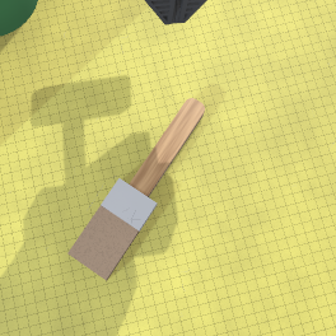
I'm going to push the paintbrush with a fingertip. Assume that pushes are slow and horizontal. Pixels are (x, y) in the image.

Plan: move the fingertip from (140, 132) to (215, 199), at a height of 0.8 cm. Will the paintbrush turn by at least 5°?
Yes
